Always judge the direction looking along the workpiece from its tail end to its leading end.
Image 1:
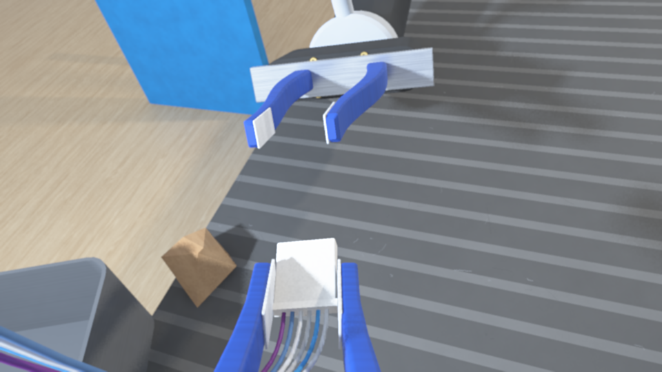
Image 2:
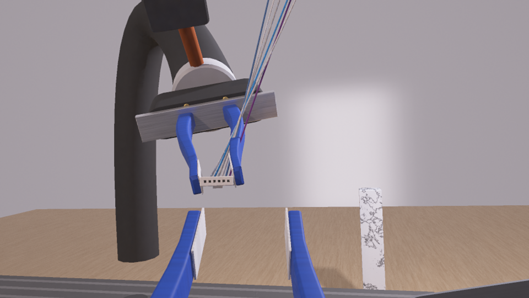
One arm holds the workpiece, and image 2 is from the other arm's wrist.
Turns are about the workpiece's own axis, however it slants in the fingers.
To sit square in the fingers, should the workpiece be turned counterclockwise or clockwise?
Clockwise

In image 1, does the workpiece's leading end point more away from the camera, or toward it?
Away
